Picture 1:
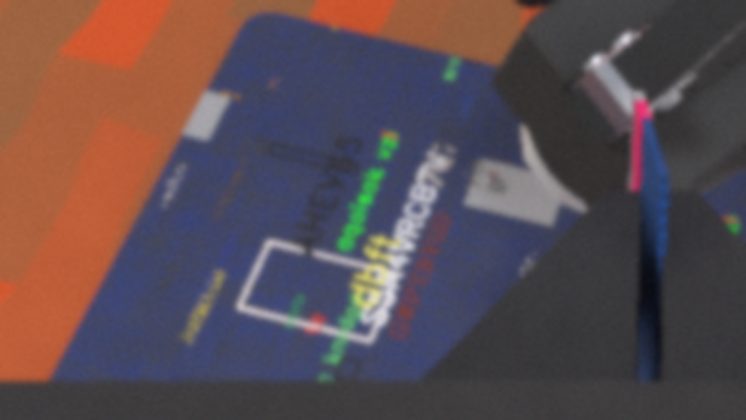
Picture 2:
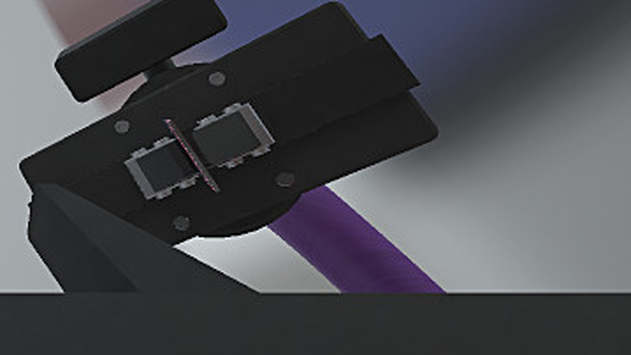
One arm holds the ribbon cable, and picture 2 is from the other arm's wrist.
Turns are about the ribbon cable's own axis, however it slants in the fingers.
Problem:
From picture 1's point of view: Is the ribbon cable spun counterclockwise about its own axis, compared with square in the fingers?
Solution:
No
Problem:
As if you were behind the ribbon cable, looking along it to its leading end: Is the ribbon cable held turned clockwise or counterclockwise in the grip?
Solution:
Clockwise
